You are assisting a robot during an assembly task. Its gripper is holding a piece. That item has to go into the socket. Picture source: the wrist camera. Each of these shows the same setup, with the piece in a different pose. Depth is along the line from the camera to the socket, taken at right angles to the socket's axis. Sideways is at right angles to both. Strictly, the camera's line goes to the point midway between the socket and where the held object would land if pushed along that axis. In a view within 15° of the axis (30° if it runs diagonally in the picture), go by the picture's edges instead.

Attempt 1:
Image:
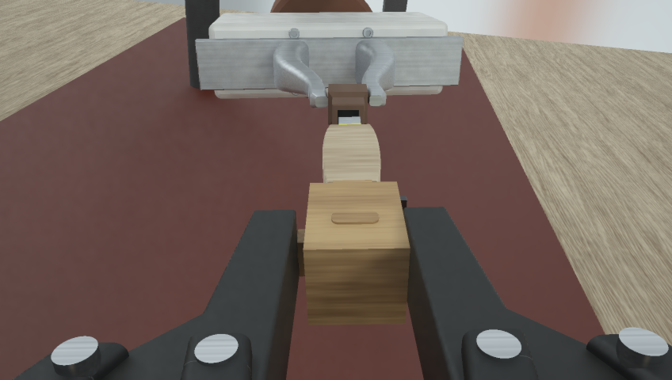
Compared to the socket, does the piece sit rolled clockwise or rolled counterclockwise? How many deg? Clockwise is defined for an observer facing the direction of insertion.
Counterclockwise, 1°
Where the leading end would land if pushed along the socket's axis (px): (348, 112)
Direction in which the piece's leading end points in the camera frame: [0.01, -0.50, 0.86]
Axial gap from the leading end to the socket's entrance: 1.20 cm

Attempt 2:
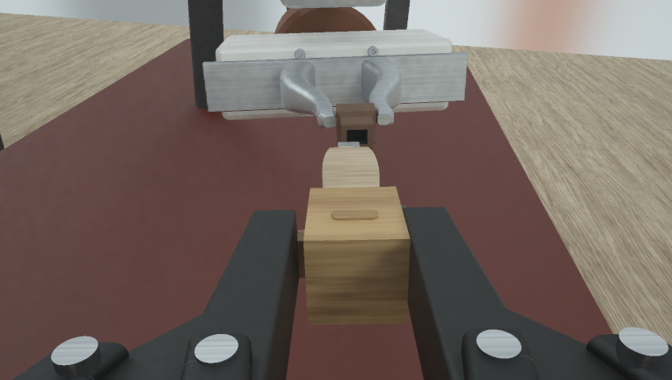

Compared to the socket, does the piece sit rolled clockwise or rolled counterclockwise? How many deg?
0°
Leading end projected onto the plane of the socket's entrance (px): (348, 138)
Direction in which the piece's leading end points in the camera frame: [0.00, -0.39, 0.92]
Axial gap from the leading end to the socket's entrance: 1.00 cm

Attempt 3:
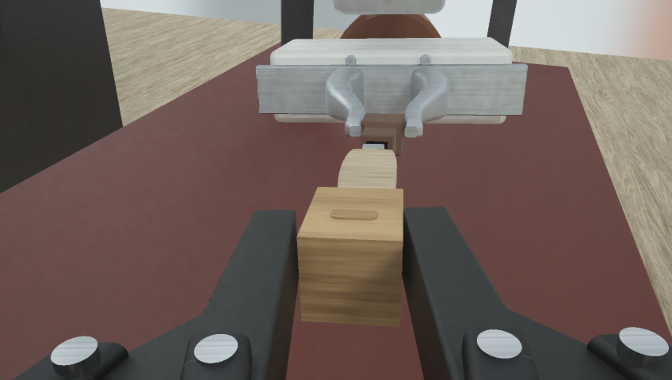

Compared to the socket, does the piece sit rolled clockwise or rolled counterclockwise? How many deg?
0°
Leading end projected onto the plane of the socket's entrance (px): (376, 144)
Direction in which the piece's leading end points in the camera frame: [0.12, -0.38, 0.92]
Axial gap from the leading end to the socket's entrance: 0.63 cm

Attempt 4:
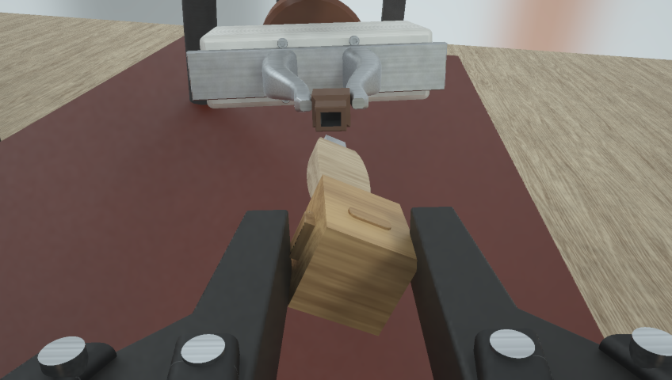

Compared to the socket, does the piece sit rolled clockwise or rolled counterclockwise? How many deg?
Clockwise, 25°
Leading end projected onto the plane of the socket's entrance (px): (333, 128)
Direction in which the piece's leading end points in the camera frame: [-0.06, -0.41, 0.91]
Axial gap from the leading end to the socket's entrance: 1.69 cm
